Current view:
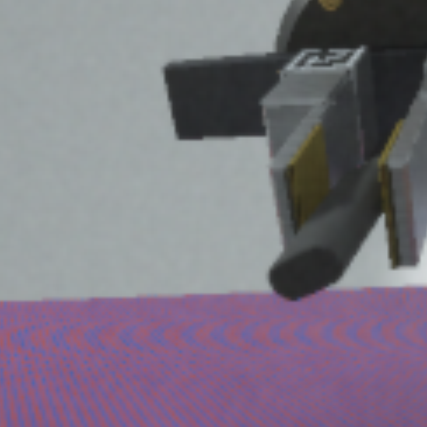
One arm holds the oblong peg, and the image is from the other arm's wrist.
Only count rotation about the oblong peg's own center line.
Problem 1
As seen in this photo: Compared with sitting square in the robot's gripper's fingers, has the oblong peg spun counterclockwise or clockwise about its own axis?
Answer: Counterclockwise
